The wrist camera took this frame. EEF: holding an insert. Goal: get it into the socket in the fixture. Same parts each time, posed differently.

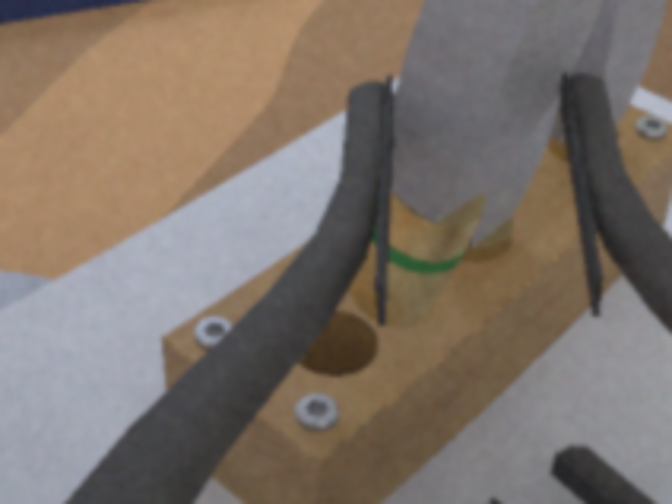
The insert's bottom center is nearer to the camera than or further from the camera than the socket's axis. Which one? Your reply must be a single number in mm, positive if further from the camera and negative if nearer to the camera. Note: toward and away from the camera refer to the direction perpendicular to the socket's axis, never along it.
1
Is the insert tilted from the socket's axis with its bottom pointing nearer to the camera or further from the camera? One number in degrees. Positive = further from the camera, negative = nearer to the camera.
0
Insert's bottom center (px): (392, 294)

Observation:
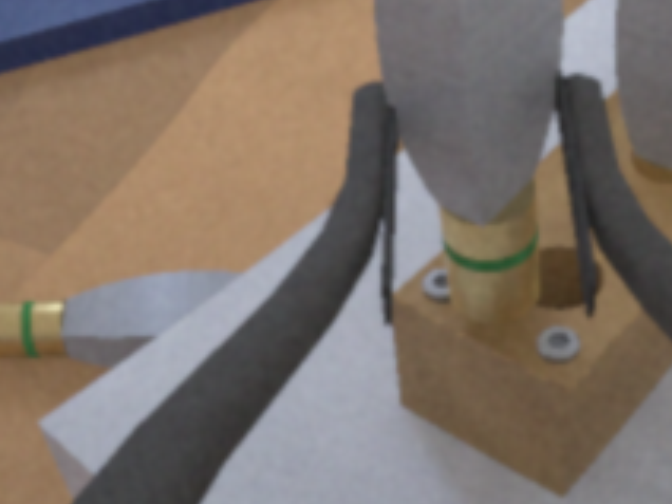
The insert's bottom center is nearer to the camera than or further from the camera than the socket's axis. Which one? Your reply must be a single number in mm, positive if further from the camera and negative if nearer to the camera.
-6
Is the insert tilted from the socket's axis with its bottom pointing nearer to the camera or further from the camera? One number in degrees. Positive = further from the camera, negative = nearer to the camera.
3
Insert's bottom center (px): (494, 291)
